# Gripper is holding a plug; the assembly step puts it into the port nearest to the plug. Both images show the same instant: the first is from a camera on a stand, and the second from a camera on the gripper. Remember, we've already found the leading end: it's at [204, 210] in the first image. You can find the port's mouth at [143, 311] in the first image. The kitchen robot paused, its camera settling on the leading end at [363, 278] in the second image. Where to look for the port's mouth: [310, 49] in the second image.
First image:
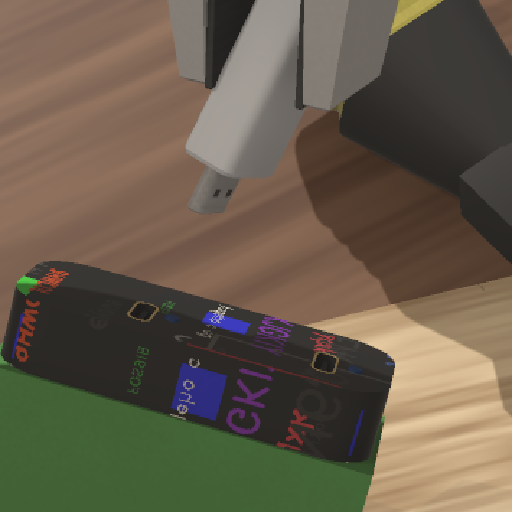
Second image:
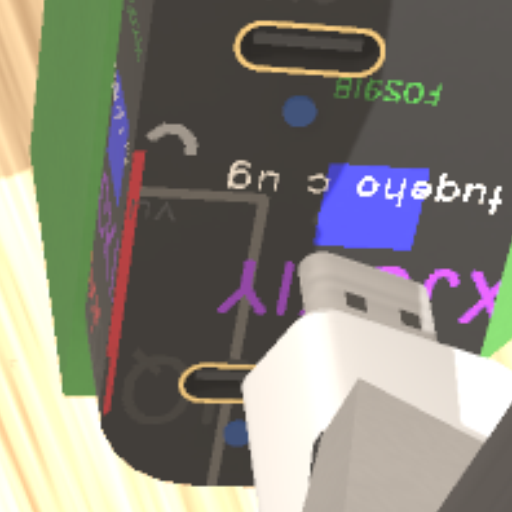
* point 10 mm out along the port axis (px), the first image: [159, 242]
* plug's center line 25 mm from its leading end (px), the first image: [287, 43]
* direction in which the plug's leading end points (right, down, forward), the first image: [-0.41, 0.86, 0.31]
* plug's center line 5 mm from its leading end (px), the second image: [375, 347]
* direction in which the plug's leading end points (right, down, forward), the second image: [-0.15, -0.86, 0.49]
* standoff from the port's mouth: 16 mm
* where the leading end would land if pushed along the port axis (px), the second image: [318, 118]
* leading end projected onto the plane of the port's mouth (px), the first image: [177, 318]

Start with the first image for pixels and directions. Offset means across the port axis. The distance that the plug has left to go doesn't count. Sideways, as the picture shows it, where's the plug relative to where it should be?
Too far right

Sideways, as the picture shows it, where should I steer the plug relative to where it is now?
Further left

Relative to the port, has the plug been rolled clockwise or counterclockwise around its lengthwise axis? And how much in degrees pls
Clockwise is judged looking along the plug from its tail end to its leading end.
clockwise, 21 degrees

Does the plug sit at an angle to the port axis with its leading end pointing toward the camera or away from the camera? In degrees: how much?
away, 1 degree

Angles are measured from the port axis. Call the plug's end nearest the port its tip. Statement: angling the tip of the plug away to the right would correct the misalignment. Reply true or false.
true

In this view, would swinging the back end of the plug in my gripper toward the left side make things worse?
No

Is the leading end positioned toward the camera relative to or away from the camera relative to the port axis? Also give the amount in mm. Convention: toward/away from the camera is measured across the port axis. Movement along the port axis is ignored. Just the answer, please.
away, 1 mm
